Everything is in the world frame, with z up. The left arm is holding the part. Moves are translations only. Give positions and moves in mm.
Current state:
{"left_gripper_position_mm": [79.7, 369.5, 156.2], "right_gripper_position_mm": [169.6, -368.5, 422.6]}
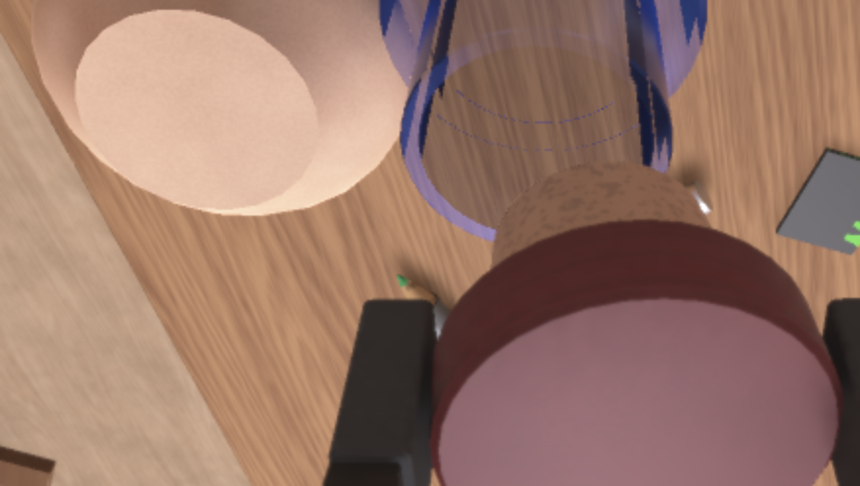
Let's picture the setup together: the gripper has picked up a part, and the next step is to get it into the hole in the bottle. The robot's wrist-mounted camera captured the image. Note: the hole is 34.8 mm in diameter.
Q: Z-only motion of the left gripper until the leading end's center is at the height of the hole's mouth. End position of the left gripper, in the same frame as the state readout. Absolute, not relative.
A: [79.7, 369.5, 143.6]
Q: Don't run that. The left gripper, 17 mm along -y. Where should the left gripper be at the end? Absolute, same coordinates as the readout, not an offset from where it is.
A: [79.7, 352.5, 156.2]
